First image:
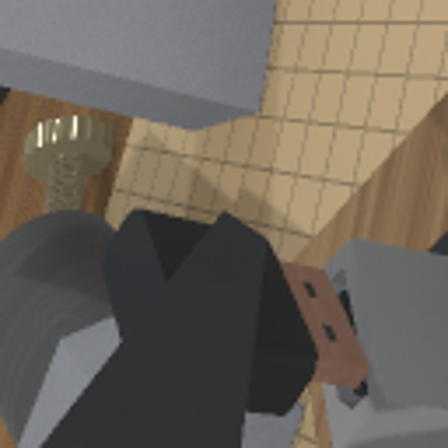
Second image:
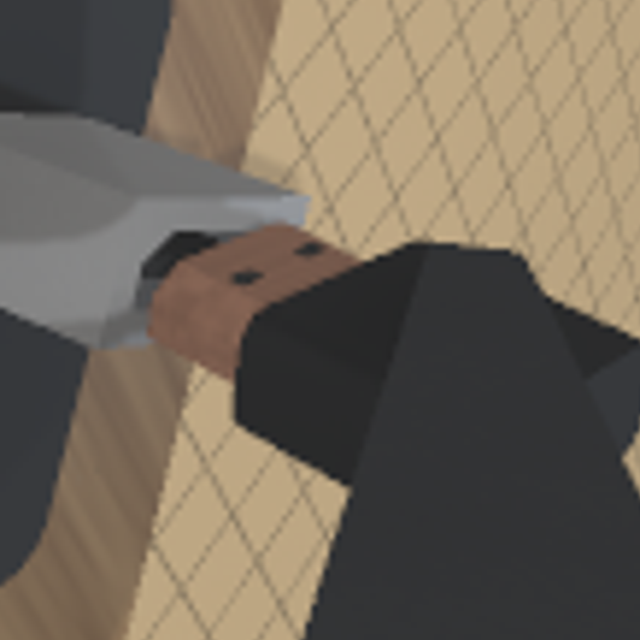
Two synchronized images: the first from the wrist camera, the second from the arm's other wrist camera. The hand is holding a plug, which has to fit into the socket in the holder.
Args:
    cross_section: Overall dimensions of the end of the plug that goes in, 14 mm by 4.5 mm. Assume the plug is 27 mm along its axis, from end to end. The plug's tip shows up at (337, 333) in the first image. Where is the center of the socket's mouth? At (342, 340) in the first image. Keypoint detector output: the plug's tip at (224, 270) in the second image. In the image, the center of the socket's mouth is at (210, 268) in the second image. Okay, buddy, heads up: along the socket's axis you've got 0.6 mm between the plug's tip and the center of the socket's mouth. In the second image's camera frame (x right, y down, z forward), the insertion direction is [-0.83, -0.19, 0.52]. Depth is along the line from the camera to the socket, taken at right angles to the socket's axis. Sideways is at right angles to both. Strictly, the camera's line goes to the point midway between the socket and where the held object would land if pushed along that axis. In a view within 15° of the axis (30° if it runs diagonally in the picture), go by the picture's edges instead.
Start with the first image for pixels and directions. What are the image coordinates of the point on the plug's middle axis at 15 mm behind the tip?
(231, 313)
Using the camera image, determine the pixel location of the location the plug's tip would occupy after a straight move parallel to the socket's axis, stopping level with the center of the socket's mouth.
(341, 334)
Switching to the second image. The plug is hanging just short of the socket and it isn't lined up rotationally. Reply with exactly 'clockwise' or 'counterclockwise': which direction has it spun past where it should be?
counterclockwise
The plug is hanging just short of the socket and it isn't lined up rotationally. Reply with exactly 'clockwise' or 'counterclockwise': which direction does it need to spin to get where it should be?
clockwise
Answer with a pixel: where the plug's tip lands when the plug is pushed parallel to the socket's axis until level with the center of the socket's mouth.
(217, 268)
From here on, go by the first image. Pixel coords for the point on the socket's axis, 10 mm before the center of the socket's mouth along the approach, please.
(268, 330)
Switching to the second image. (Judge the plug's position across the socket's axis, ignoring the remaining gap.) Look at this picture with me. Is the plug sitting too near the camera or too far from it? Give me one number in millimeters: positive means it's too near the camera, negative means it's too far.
-0.7 mm
